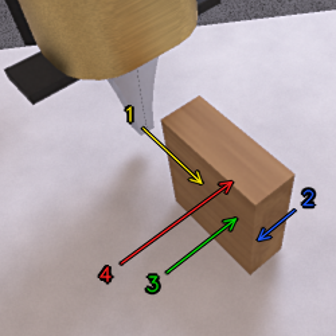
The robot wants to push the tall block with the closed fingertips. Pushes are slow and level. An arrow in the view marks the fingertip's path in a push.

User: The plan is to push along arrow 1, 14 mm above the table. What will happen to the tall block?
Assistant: It slides along with almost no turn.
